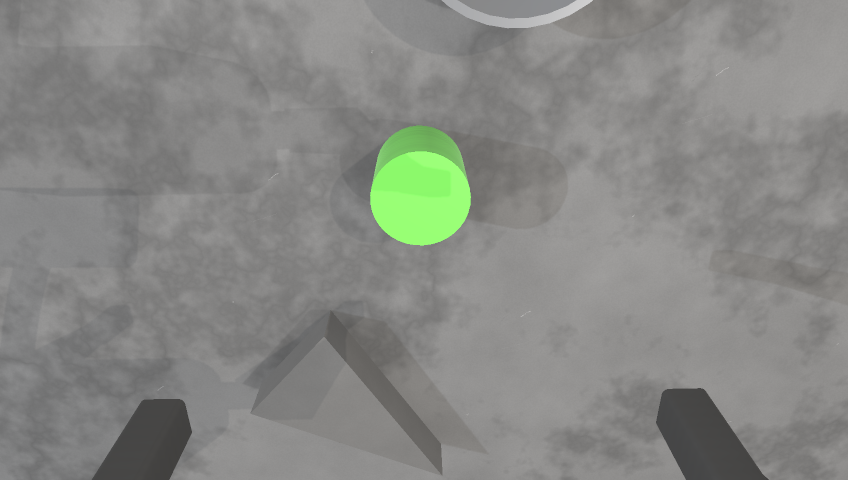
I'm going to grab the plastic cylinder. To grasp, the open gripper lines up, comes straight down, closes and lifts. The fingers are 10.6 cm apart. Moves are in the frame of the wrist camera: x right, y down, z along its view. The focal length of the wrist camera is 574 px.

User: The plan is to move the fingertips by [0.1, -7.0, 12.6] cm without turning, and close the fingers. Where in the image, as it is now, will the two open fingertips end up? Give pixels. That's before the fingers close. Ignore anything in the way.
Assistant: [307, 171] and [545, 167]

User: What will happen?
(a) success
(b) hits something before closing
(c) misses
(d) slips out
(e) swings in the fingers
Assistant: a

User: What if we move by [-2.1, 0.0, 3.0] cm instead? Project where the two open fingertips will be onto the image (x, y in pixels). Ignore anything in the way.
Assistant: [157, 383] and [539, 375]

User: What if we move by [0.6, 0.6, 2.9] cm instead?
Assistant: [253, 403] and [636, 395]
